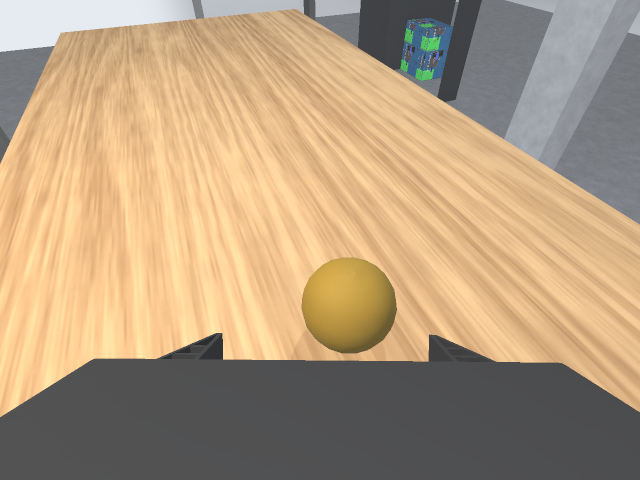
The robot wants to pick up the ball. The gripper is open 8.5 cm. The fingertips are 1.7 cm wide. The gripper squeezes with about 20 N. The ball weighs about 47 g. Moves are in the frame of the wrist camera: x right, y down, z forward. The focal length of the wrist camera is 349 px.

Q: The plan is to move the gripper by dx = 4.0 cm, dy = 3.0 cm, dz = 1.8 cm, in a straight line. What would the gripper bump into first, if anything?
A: Nothing
